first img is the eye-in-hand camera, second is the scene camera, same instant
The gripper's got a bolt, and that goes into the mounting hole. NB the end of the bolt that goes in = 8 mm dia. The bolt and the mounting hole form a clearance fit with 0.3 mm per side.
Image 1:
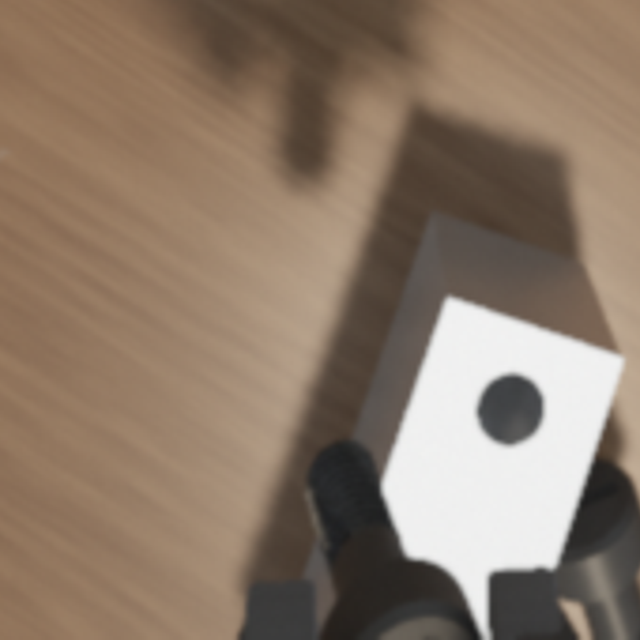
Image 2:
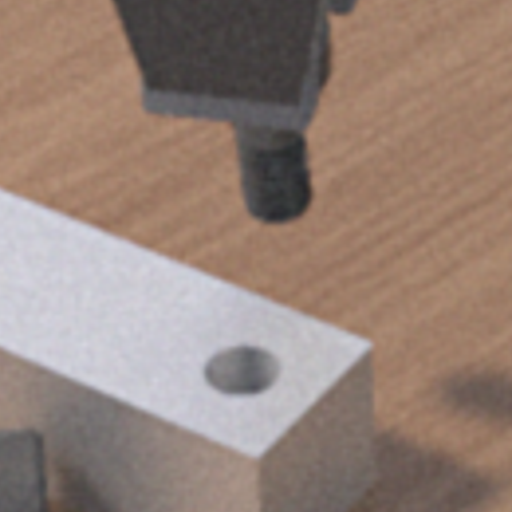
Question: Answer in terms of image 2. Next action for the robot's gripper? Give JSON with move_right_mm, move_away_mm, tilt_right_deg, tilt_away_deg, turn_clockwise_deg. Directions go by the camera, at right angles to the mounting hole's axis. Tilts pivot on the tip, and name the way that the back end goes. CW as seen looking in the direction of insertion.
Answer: {"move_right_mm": -4.8, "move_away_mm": -19.6, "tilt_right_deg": 3, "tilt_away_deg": 12, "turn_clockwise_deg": 0}
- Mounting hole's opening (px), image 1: (510, 409)
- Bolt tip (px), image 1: (339, 475)
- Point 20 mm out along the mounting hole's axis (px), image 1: (542, 544)
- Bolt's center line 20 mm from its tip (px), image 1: (388, 624)
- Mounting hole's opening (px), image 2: (242, 370)
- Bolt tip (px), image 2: (277, 199)
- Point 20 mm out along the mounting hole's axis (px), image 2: (234, 226)
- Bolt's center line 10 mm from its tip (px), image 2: (271, 141)
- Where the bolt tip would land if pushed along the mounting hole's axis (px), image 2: (280, 255)
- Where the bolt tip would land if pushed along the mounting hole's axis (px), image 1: (338, 425)
